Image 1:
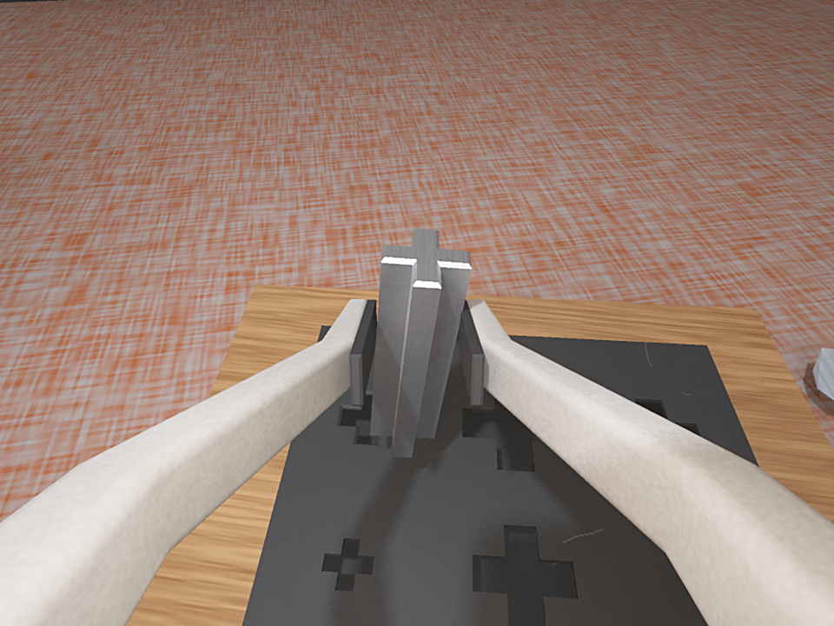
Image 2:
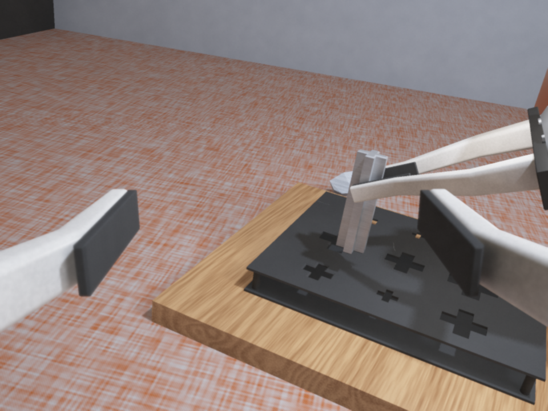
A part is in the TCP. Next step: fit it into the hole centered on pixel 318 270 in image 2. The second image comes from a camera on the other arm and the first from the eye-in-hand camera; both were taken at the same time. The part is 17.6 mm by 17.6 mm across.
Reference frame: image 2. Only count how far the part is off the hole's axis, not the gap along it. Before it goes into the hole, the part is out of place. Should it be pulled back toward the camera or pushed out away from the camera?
Pulled back

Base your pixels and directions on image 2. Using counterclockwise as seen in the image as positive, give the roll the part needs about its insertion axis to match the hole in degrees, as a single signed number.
-3.7

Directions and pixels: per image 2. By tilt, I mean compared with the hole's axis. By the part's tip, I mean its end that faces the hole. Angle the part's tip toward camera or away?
away

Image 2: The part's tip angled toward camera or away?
toward

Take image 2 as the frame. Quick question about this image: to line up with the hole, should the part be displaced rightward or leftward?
It should be displaced leftward.
